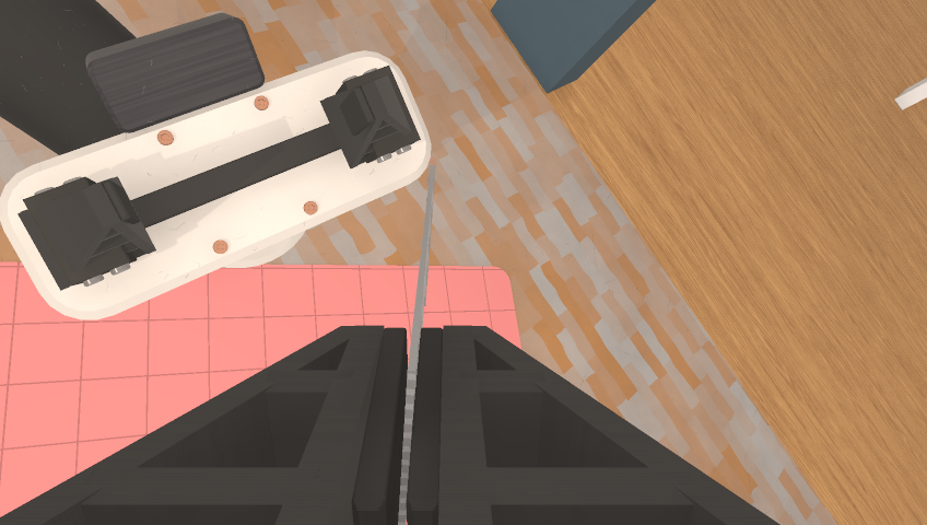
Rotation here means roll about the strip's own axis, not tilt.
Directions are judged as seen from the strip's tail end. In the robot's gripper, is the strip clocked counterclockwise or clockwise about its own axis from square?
clockwise
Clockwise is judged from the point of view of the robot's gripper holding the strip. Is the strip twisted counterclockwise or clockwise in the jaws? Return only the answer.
clockwise
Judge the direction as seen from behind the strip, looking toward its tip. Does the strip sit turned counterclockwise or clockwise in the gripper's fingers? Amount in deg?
clockwise, 4.6°
